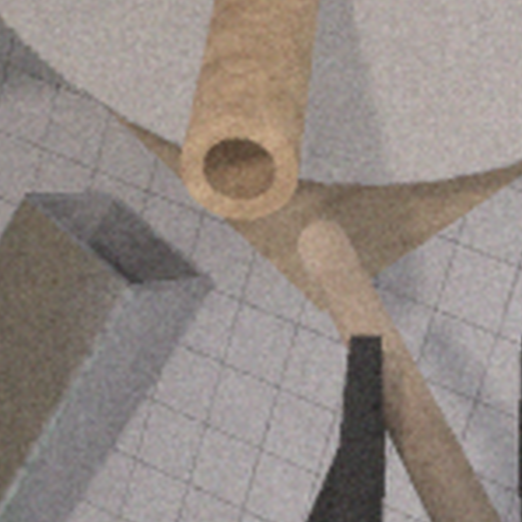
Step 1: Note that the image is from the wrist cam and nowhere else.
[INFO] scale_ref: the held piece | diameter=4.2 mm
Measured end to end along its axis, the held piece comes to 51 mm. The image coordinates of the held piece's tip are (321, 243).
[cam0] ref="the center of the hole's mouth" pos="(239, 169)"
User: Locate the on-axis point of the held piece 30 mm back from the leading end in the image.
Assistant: (423, 438)

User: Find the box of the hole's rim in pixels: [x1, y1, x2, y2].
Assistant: [202, 137, 275, 200]

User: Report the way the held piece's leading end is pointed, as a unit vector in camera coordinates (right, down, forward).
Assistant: [-0.30, -0.55, 0.78]

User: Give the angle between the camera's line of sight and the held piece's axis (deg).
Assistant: 31°

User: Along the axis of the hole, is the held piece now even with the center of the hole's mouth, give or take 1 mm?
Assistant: Yes

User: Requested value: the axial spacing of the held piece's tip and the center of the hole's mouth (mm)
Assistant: 0.8 mm

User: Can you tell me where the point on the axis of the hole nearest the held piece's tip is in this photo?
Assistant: (238, 174)

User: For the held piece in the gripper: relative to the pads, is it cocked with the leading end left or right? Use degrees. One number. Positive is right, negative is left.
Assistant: -17

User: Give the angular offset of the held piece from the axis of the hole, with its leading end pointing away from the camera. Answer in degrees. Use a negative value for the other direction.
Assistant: 8

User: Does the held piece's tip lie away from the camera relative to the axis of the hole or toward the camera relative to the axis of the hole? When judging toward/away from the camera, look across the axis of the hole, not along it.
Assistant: Away

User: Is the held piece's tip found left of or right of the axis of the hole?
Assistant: Right

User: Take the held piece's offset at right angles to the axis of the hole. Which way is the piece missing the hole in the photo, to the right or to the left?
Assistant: It's missing it to the right.
